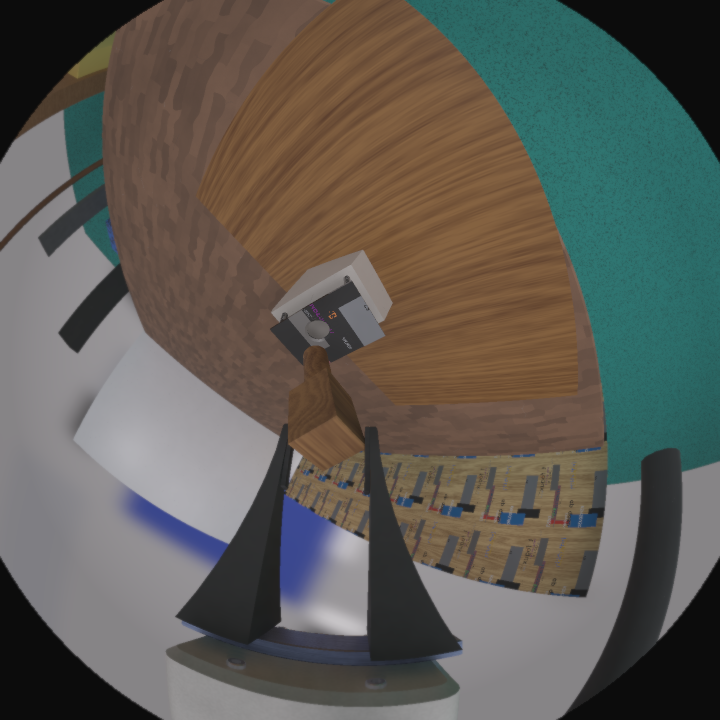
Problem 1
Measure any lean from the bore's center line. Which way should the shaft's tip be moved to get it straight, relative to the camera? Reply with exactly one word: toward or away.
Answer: toward
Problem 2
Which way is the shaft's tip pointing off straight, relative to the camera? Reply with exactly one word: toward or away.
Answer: away
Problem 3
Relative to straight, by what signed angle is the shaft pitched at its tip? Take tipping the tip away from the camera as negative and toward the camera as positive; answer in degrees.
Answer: -13°
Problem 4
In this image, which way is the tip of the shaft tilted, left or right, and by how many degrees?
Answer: Left, 5 degrees
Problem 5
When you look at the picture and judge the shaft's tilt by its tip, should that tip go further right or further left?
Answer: The tip should go further right.
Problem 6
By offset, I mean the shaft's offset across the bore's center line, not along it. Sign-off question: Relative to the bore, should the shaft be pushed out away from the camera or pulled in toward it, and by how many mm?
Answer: Out away from the camera, 3 mm
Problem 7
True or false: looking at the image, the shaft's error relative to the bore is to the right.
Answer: False
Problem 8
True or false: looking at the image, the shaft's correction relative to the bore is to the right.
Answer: True
